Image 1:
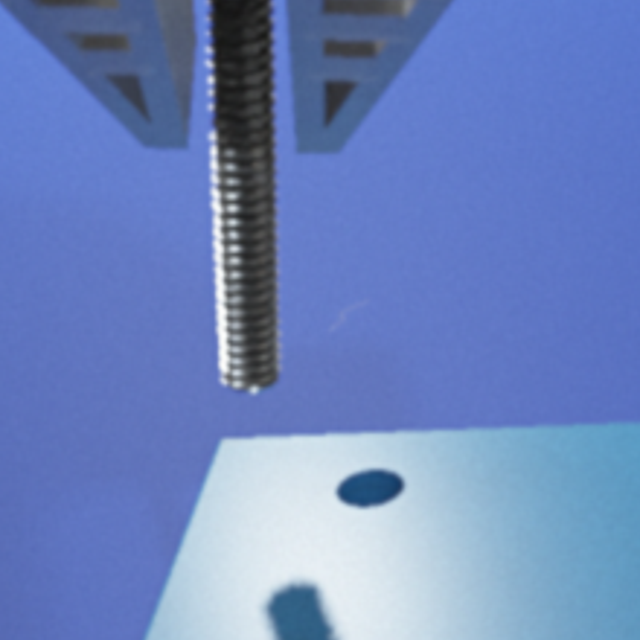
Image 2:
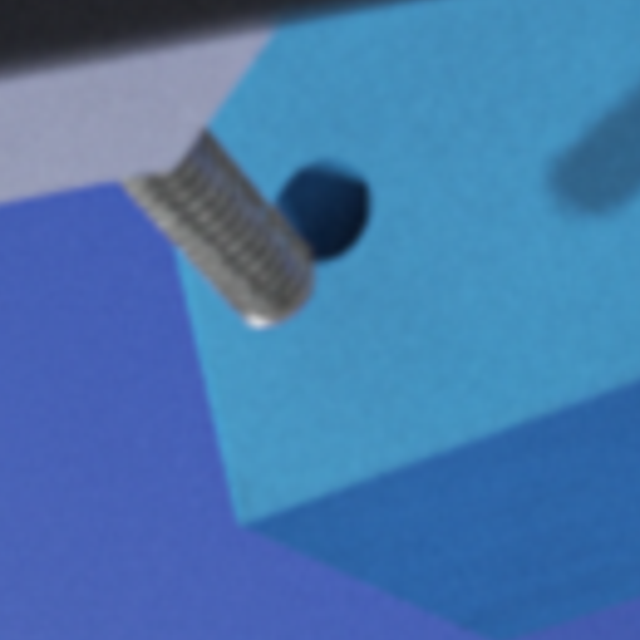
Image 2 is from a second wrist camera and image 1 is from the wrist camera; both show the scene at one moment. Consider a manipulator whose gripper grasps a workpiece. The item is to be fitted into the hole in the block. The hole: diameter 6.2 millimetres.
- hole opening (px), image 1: x=370, y=488
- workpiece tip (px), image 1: x=251, y=378
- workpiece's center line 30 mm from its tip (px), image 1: x=241, y=29
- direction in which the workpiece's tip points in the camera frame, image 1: [-0.03, 0.76, 0.65]
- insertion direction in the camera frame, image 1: [0.13, 0.81, 0.57]
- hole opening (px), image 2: x=321, y=211
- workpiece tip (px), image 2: x=275, y=285
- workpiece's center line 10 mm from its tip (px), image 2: x=196, y=193
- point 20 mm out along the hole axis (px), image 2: x=163, y=89
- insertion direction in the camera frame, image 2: [0.43, 0.10, 0.90]
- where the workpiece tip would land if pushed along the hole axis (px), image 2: x=363, y=344
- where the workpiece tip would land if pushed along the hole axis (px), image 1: x=274, y=494
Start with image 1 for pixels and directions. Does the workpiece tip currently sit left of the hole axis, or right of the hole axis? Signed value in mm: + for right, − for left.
-8.4
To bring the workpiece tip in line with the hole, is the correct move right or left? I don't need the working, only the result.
right
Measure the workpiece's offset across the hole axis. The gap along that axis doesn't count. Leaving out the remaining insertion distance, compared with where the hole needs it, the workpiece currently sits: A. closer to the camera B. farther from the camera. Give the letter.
B
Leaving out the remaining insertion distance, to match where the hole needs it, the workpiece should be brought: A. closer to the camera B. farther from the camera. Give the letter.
A
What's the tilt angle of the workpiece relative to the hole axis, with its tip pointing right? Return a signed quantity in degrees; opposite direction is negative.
-8
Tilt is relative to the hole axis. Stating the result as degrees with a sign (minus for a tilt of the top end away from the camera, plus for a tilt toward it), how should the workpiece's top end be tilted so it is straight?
-6°
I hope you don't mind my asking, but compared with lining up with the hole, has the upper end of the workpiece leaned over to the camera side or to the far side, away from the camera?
Camera side
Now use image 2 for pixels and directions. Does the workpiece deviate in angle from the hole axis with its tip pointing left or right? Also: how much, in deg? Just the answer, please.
left, 1°
